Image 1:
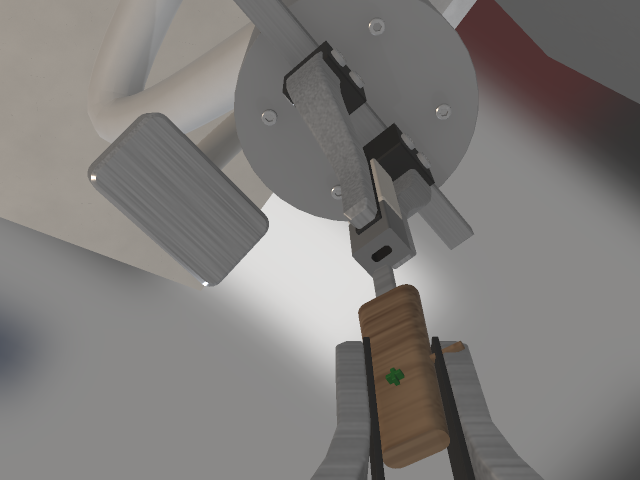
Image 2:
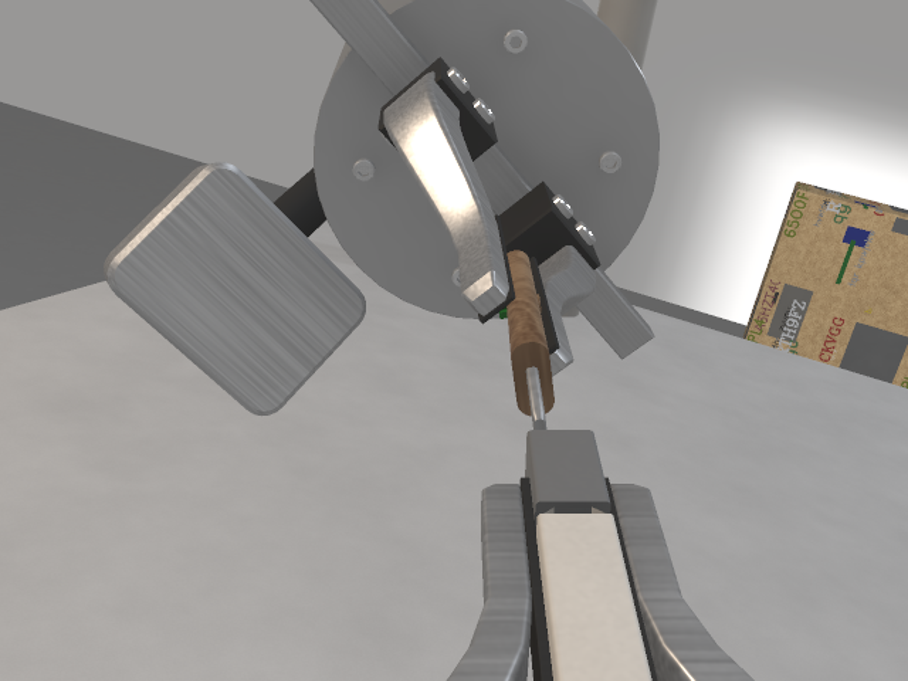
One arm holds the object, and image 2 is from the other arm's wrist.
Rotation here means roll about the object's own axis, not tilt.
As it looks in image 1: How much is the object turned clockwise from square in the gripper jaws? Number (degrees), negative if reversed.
-32
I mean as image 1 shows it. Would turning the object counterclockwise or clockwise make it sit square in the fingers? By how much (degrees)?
clockwise, 32 deg
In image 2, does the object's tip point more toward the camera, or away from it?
toward
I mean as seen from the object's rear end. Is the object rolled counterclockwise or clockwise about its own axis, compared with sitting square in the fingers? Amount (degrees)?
counterclockwise, 32 deg
